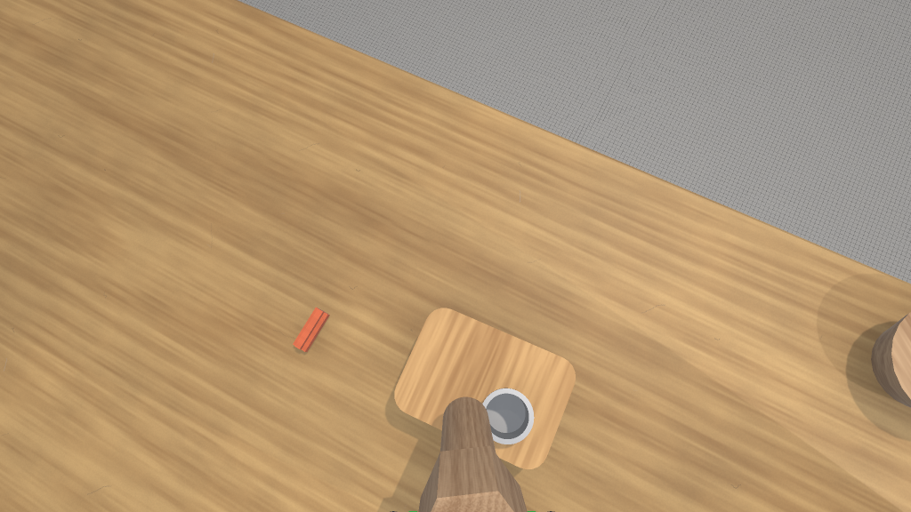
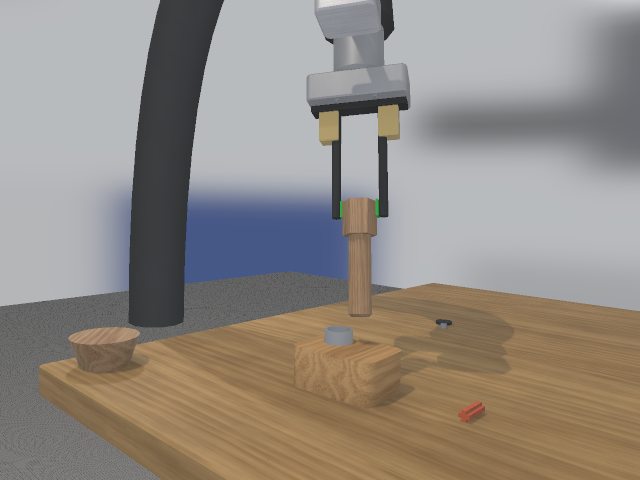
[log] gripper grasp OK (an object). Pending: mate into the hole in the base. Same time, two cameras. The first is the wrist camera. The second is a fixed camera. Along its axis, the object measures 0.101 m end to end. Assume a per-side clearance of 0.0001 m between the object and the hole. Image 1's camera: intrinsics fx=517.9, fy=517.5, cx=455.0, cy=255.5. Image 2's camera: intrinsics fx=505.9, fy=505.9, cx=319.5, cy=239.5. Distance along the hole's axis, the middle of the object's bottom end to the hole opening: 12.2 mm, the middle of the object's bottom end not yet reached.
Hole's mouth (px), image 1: [506, 416]
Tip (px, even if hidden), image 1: [465, 418]
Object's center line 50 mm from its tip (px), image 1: [468, 464]
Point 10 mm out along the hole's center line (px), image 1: [507, 417]
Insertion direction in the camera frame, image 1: [0.08, 0.24, 0.97]
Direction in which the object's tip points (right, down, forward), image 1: [0.00, 0.00, 1.00]
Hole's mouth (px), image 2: [338, 329]
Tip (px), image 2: [360, 316]
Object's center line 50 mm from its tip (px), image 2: [359, 258]
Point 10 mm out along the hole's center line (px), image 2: [339, 317]
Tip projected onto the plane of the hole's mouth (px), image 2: [359, 330]
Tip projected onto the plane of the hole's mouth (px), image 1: [467, 416]
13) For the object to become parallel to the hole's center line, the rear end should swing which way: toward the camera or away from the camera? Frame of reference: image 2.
Toward
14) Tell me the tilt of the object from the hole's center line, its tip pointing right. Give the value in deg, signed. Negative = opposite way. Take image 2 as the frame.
2
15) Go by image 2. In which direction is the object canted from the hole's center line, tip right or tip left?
Right
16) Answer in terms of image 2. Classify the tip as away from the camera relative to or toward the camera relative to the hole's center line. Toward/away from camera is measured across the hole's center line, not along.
Toward
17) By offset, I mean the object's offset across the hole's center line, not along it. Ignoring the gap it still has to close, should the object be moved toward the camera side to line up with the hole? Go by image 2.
No
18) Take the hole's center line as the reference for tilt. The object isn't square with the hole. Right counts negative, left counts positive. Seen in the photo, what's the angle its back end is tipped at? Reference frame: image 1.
-4°
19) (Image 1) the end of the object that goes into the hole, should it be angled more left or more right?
right
